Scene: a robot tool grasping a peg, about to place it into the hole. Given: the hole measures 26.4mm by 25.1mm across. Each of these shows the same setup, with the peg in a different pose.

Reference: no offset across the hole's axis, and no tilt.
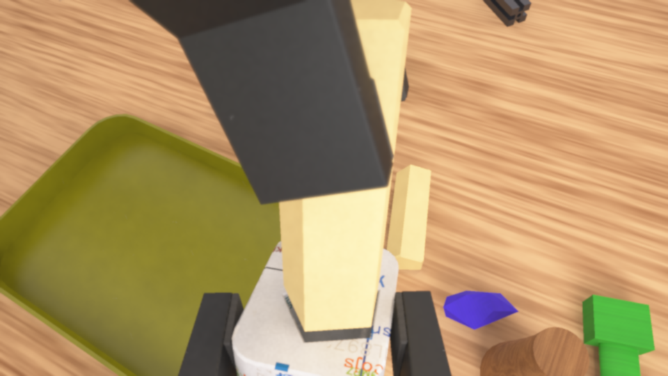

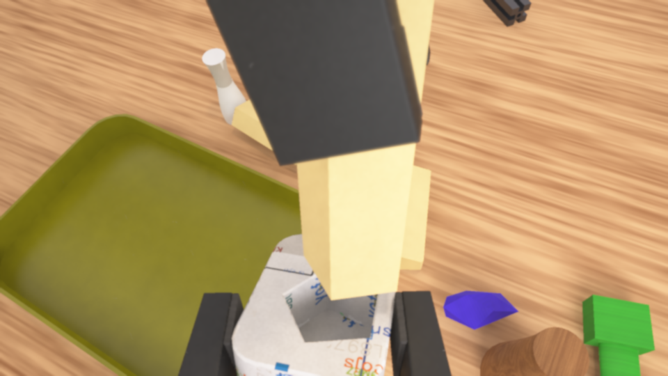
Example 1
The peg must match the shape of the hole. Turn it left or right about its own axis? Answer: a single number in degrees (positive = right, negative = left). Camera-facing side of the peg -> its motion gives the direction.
-3
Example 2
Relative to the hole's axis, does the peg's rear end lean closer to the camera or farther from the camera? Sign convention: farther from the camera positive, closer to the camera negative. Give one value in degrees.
-5
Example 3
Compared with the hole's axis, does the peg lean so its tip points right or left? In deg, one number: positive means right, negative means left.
2
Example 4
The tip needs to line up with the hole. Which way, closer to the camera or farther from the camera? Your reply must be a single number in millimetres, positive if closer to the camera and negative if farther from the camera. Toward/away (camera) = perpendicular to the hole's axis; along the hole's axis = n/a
4.3
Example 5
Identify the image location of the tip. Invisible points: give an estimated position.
(355, 264)
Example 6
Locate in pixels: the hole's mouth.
(333, 303)

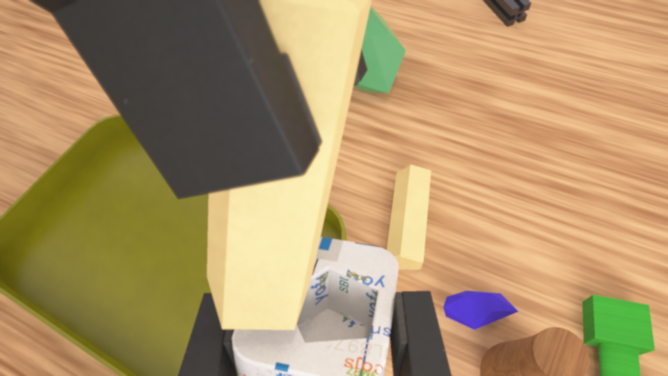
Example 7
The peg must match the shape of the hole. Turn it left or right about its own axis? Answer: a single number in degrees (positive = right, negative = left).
-1
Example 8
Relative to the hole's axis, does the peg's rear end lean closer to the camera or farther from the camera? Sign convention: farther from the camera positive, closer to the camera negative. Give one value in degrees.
-2
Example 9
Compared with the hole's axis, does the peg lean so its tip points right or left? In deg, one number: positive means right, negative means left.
-9
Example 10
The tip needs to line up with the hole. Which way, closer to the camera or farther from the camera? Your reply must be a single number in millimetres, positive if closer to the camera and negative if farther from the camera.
-3.0
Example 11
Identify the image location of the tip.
(259, 294)
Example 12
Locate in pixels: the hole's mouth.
(333, 303)

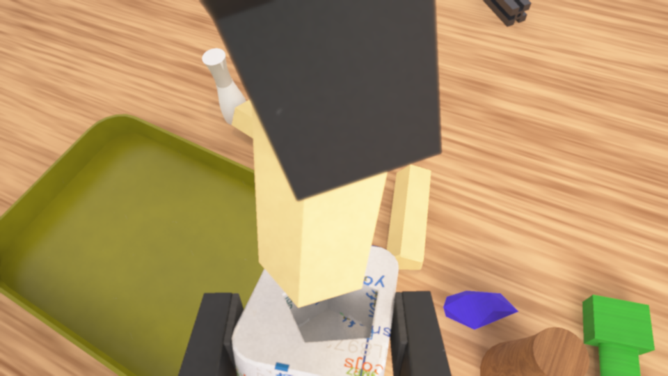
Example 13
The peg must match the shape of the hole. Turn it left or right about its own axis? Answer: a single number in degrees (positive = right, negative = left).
-17
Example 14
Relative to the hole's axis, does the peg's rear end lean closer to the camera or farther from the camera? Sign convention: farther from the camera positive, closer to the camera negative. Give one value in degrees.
-8
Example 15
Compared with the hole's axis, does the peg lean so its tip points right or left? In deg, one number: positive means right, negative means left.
-3
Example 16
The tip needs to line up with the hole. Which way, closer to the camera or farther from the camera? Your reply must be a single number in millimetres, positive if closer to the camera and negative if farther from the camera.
1.1
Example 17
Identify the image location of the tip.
(314, 264)
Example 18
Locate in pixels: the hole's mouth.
(333, 303)

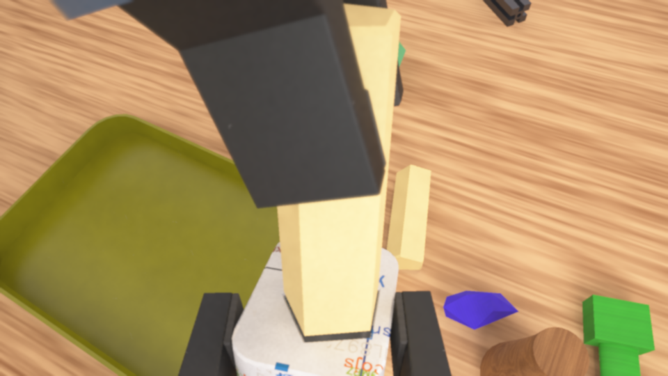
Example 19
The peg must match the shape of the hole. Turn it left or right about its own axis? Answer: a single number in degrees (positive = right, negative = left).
0
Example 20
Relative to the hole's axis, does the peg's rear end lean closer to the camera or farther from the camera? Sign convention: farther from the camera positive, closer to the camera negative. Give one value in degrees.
2
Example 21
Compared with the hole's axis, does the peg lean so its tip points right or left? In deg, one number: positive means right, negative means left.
1
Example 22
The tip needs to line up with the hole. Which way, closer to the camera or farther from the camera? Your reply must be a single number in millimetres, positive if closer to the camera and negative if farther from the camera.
0.0
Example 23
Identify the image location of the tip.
(333, 302)
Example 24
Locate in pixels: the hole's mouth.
(333, 303)

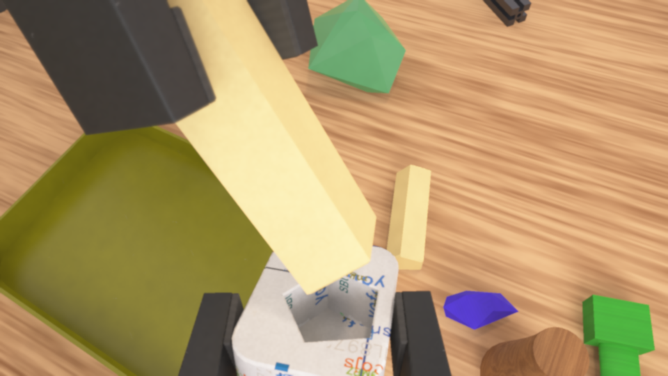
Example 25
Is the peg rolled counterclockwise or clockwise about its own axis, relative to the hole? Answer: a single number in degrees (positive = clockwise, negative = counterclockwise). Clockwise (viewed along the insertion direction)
-3
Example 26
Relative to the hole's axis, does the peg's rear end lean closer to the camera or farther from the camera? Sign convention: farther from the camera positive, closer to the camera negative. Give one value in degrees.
5
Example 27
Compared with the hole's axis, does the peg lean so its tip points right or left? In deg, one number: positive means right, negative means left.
31
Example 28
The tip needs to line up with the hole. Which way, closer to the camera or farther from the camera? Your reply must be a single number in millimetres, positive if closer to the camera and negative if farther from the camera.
0.1
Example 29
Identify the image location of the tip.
(335, 254)
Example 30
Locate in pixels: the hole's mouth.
(333, 303)

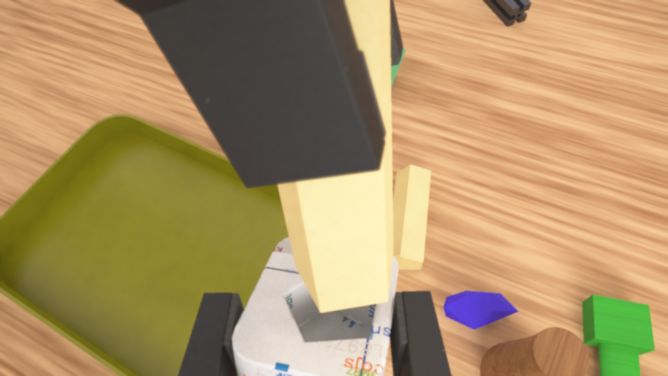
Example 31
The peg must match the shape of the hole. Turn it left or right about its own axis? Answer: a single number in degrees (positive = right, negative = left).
-1
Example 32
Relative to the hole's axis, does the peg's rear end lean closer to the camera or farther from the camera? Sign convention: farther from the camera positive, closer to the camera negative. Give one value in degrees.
-4
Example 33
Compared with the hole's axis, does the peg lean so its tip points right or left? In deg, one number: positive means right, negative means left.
7
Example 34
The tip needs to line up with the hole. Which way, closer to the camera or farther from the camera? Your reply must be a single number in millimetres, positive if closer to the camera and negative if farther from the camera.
1.1
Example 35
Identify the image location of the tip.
(347, 274)
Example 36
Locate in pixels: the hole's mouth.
(333, 303)

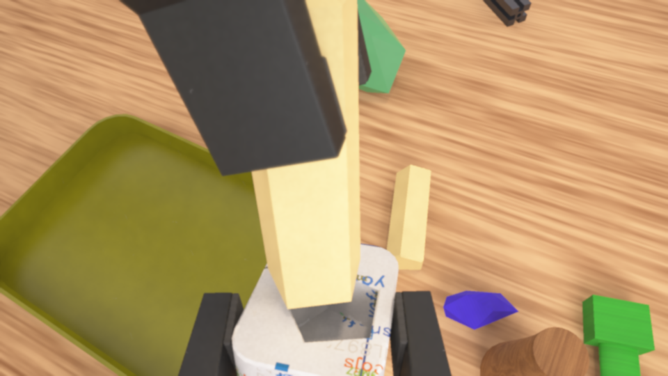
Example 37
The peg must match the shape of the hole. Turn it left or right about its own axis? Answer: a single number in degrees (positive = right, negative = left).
-1
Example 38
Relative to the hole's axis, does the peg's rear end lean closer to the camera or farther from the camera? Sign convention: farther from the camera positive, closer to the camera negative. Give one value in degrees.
1
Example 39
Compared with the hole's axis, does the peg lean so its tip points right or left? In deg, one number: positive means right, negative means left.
4
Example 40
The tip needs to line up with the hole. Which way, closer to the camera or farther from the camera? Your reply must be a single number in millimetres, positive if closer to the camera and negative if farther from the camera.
6.2
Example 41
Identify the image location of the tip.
(316, 277)
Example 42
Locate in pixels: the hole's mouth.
(333, 303)
